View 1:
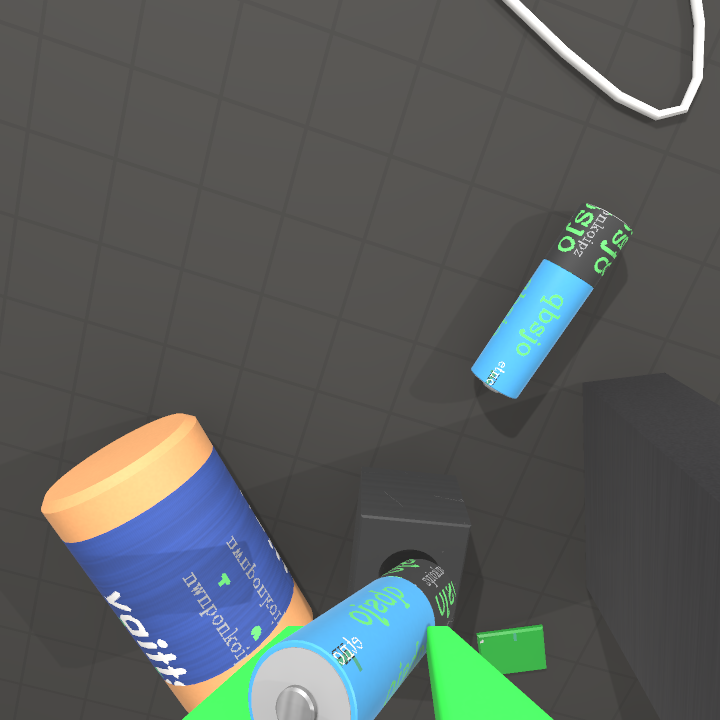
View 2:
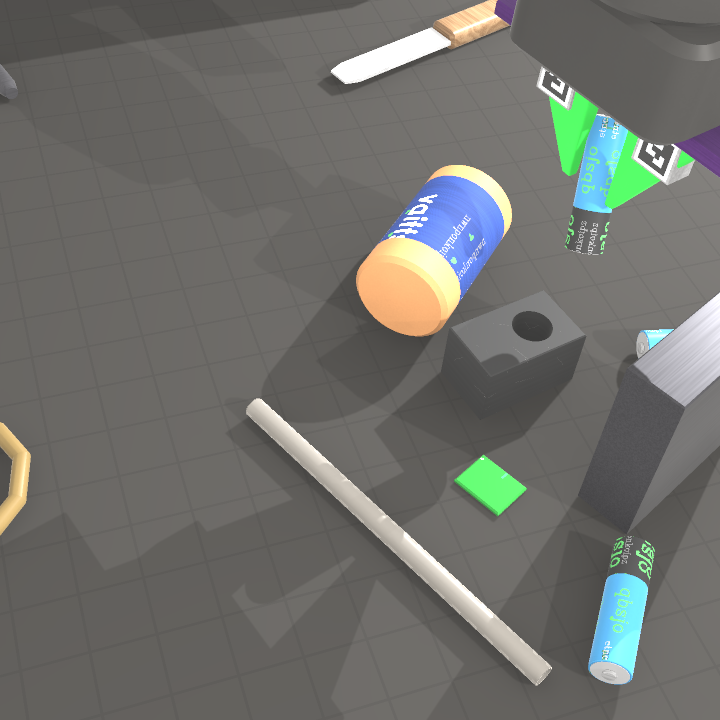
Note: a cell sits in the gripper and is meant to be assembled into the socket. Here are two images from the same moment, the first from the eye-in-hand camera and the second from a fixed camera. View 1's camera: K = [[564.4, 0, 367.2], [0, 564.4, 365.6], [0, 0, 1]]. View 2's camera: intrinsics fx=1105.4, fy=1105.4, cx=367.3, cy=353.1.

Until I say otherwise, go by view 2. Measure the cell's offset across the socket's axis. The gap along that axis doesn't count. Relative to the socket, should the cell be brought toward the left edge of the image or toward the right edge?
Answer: It should be brought toward the left edge.
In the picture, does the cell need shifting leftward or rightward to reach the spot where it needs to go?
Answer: It needs shifting leftward.
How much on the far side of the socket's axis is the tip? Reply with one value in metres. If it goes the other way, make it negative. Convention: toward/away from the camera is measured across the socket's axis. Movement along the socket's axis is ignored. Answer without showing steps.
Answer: 0.0155
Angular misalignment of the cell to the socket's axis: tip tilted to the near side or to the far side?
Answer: Near side
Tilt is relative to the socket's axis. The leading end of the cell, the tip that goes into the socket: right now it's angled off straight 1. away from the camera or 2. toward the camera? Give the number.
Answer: 2
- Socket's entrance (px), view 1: (409, 576)
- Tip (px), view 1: (420, 595)
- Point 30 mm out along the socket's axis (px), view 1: (419, 670)
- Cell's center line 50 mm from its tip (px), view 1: (299, 707)
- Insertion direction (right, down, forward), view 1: [0.00, -0.29, 0.96]
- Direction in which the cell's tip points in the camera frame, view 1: [0.37, 0.12, 0.92]
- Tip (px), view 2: (583, 250)
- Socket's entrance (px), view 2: (532, 326)
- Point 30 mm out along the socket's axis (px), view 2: (547, 271)
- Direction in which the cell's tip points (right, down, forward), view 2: [-0.15, 0.95, 0.28]
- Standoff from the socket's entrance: 0.0305 m
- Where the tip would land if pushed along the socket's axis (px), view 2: (566, 306)
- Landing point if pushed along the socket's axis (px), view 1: (409, 512)
